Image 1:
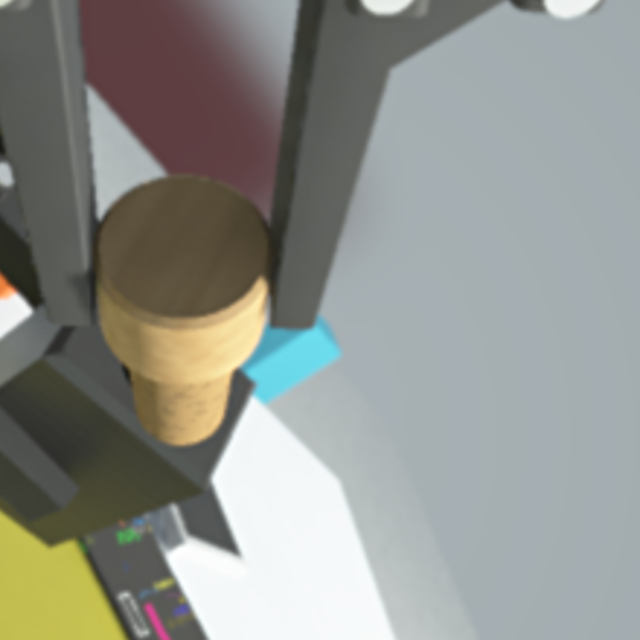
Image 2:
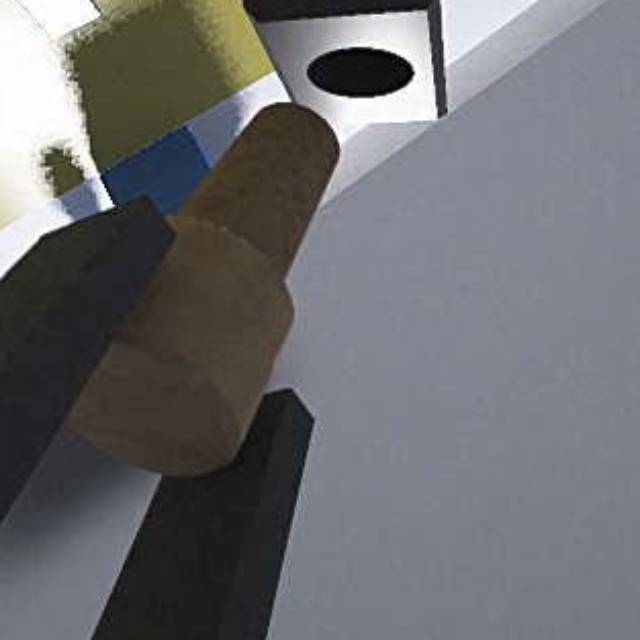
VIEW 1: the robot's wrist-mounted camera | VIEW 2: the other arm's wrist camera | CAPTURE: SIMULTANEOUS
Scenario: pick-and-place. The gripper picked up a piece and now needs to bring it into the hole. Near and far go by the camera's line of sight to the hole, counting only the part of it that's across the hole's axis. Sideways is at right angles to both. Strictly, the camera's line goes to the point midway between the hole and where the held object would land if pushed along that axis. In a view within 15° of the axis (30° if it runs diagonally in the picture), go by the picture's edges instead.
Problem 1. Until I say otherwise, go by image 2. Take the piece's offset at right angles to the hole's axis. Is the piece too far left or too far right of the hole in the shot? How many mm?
Left, 10.0 mm
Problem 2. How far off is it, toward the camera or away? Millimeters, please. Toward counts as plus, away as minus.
-5.0 mm
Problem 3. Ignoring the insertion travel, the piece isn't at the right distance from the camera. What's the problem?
It's too far from the camera.
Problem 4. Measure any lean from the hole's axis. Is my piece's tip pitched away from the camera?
Yes.
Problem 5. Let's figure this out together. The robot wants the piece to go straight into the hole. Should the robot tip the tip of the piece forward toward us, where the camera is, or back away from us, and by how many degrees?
Forward toward us, 30.4 degrees.
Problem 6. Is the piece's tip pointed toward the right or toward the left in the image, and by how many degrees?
Toward the right, 16.9°
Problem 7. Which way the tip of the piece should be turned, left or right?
It should be turned to the left.
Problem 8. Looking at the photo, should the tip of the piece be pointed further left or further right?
It should be pointed further left.
